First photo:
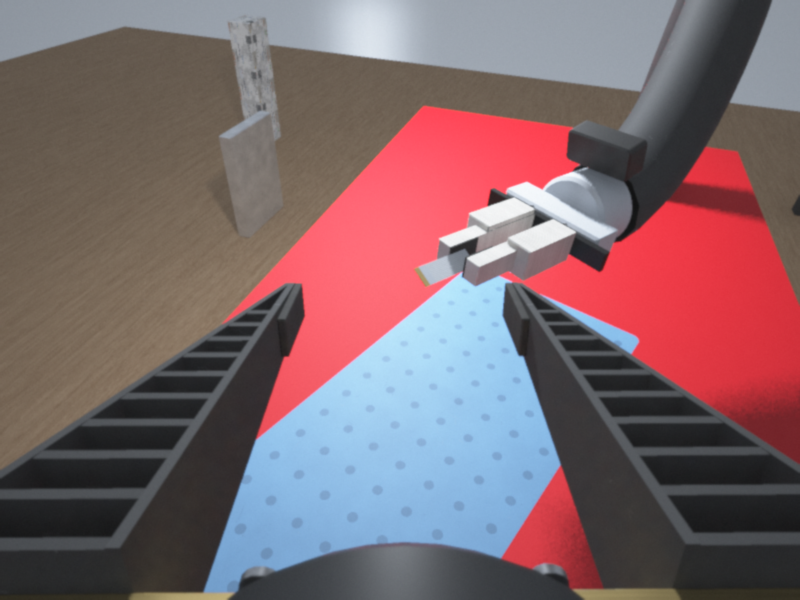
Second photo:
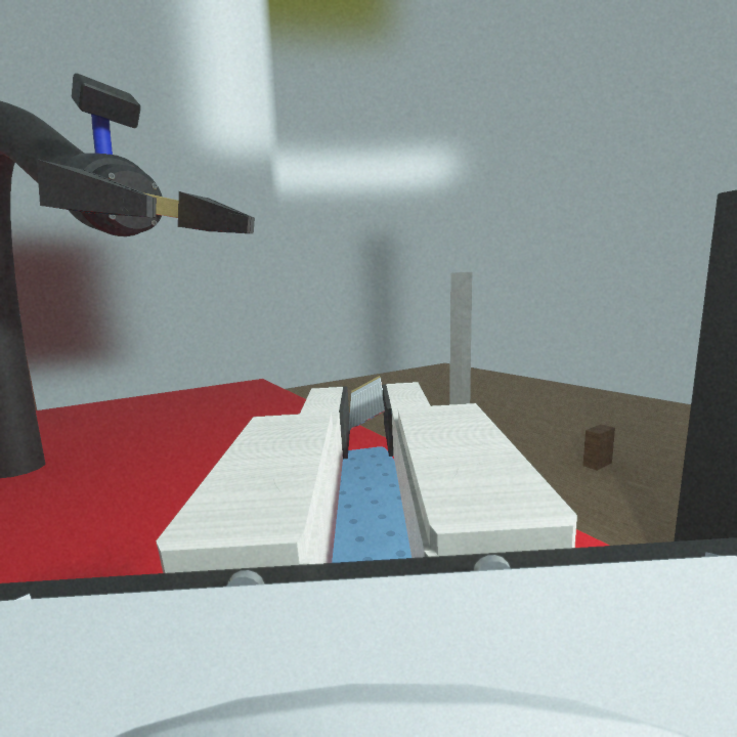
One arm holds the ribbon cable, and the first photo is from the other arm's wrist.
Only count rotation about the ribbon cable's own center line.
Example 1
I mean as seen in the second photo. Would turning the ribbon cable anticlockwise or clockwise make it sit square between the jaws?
clockwise
